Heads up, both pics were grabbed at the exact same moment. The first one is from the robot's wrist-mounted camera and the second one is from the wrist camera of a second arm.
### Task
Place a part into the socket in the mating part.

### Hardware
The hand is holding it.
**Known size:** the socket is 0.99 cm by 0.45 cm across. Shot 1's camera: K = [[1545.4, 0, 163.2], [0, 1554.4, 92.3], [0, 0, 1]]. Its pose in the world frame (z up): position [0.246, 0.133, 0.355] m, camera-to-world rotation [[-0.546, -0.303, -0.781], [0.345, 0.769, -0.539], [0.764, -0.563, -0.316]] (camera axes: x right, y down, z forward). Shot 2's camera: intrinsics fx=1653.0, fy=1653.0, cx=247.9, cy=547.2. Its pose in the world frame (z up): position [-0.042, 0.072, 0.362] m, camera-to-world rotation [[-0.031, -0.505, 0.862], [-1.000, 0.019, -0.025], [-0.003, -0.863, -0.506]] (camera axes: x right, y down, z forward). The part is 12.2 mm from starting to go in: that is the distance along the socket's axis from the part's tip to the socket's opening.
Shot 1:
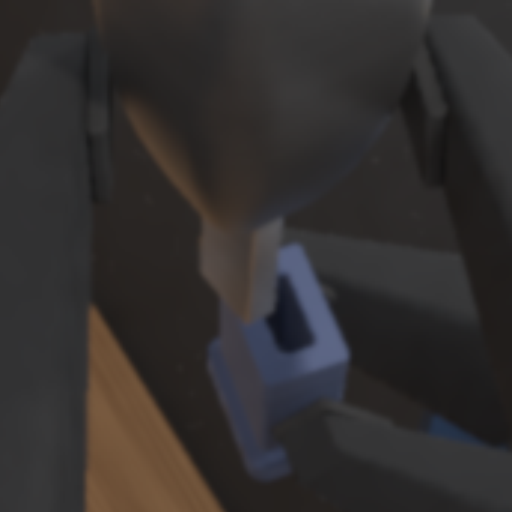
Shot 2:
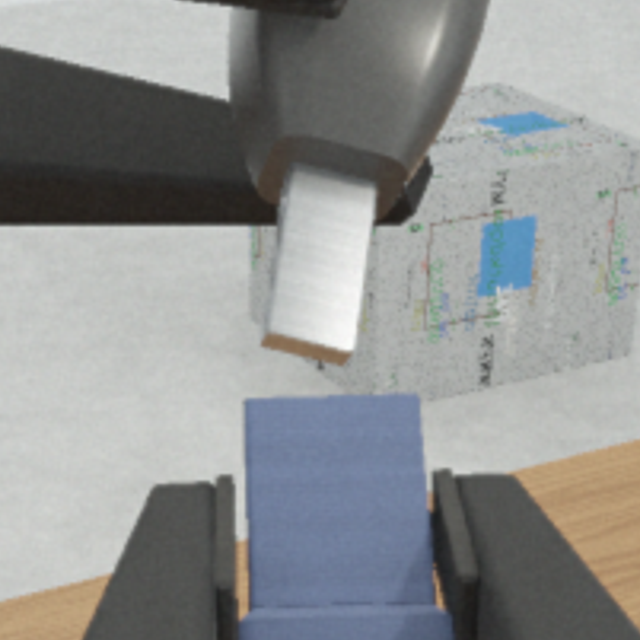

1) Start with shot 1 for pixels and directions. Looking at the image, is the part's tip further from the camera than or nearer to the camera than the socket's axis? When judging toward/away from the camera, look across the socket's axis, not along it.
nearer

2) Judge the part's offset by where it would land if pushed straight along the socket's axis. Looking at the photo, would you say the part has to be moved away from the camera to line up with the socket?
Yes
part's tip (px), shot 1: x=236, y=291
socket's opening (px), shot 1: x=282, y=312
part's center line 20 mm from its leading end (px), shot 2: x=332, y=173

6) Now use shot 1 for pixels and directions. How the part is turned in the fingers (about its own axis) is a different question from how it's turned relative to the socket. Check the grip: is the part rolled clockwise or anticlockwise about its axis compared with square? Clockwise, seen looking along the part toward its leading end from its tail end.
anticlockwise
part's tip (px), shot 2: x=305, y=349
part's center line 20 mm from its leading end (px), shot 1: x=245, y=162
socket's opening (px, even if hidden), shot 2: x=329, y=424
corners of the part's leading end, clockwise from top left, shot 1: x=199, y=271, x=227, y=257, x=273, y=311, x=245, y=326
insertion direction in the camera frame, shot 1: [0.03, 0.56, 0.82]
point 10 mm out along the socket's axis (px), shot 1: x=285, y=271
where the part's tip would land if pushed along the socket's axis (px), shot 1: x=235, y=340

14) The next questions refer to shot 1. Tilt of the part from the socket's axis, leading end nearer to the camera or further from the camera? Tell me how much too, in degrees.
12 degrees nearer

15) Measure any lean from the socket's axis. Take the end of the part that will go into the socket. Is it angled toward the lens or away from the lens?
Toward the lens
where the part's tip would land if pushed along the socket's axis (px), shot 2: x=311, y=459

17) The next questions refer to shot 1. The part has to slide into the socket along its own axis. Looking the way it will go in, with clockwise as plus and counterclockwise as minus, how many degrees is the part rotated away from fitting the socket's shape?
-14°

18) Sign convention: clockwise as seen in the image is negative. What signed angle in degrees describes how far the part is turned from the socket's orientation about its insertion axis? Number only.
14
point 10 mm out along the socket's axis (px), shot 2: x=324, y=331

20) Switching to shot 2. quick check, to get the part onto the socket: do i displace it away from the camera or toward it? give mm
toward the camera, 6.3 mm

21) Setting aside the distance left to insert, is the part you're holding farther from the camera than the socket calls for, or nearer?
Farther
